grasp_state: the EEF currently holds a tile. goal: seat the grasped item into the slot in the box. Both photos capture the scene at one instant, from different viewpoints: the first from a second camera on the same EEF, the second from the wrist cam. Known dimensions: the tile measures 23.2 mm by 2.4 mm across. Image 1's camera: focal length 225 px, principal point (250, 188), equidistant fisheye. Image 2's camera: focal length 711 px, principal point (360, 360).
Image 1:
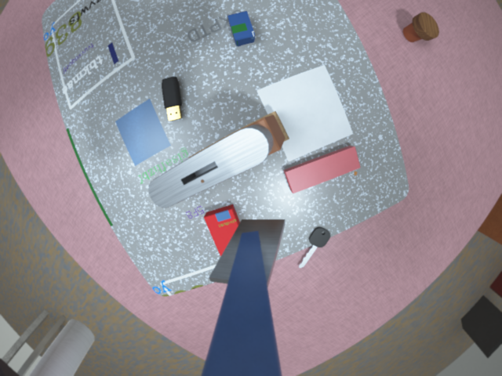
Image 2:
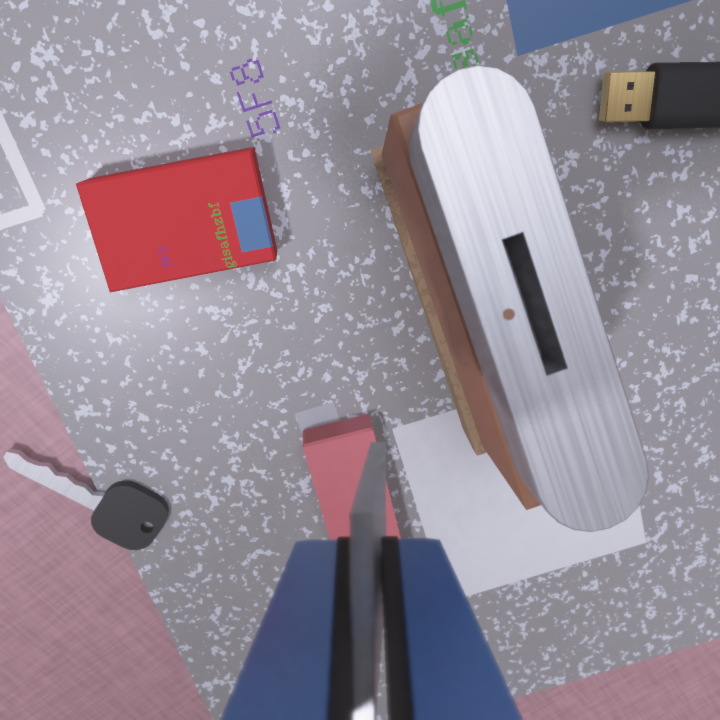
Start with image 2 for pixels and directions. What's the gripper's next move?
Tilt the tile's back end 4° to the right and 4° toward the bottom of the picture, pivoting on its tip. Twist it 19° anticlockwise, as seen from its back end. Shift the tile 26.6 mm to the right and 34.0 mm toward the top of the picture. Then slide it straight in.

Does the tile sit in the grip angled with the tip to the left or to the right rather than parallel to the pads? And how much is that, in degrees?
4° right
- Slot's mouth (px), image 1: (198, 173)
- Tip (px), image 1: (263, 221)
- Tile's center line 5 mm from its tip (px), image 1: (260, 226)
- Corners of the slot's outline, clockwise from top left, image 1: (180, 179), (214, 161), (218, 167), (183, 185)
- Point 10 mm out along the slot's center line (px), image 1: (190, 179)
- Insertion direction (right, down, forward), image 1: [0.20, -0.35, 0.92]
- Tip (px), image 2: (379, 510)
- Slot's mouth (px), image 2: (535, 304)
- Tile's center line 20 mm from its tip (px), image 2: (373, 549)
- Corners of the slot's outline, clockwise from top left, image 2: (501, 239), (523, 231), (568, 368), (546, 376)
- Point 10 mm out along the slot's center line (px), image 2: (551, 308)
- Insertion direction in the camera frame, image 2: [0.00, -0.14, 0.99]
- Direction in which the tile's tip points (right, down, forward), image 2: [0.07, -0.06, 1.00]
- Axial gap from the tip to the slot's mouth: 6.5 mm
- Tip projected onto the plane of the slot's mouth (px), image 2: (377, 497)
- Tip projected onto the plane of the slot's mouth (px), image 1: (264, 215)

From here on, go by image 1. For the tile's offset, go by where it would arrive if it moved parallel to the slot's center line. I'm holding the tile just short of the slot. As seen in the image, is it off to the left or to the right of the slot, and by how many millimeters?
To the right, 37.3 mm

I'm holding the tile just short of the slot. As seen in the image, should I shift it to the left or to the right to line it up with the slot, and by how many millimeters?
To the left, 37.3 mm
